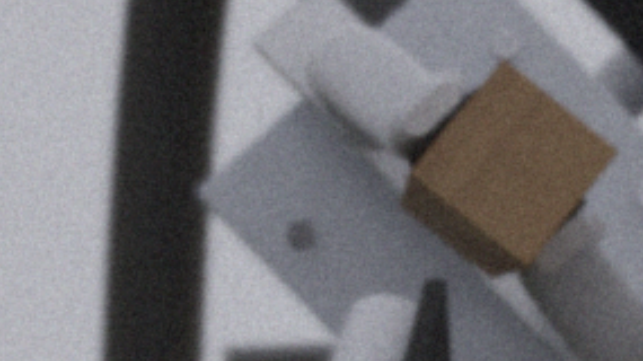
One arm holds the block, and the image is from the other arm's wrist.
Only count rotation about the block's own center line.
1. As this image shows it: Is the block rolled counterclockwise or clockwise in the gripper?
counterclockwise
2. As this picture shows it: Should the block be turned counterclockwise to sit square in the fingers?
no
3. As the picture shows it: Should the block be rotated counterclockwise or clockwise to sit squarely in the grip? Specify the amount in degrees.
clockwise, 8°
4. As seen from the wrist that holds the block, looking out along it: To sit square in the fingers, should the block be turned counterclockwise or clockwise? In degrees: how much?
counterclockwise, 8°
